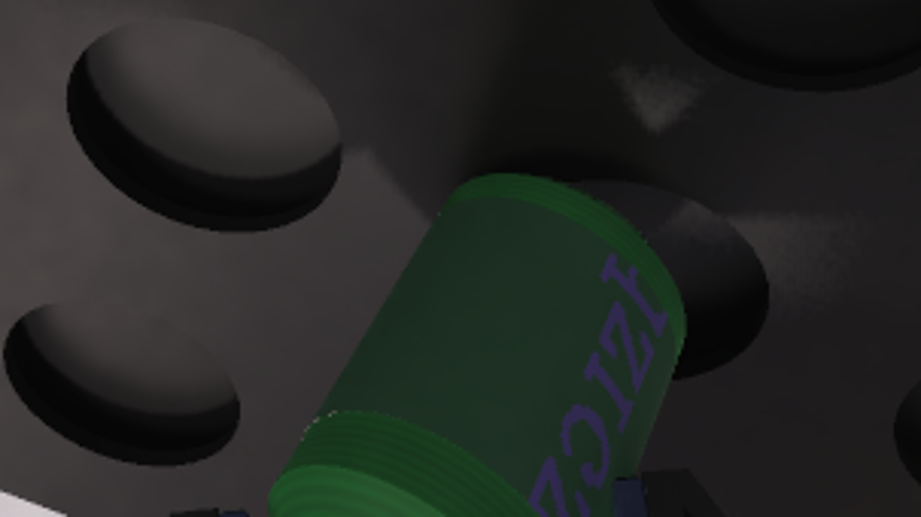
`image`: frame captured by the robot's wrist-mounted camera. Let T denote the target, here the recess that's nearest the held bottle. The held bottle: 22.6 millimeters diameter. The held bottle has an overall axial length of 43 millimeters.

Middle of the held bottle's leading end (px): (566, 261)
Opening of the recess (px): (622, 285)
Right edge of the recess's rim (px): (768, 308)
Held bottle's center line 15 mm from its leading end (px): (493, 411)
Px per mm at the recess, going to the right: 11.3
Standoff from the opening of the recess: 3 mm
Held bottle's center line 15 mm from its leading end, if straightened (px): (547, 426)
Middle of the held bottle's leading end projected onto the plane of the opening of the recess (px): (569, 231)
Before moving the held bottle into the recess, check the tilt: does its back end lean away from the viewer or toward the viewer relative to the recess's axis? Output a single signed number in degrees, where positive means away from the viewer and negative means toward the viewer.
+1
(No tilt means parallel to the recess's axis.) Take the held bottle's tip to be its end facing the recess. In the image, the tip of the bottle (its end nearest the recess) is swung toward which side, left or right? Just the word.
right
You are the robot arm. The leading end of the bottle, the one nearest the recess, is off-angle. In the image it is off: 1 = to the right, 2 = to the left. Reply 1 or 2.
1
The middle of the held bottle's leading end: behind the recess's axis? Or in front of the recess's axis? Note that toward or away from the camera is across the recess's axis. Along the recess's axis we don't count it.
In front
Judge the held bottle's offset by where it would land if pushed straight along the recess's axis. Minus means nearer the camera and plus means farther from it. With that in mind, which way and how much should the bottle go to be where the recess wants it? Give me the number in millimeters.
+6 mm
